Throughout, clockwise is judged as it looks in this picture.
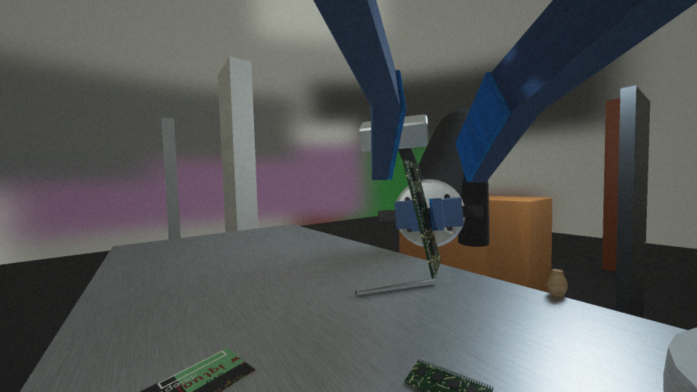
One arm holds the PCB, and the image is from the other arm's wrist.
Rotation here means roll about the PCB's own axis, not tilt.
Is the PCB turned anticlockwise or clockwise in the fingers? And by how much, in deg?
anticlockwise, 9.4°
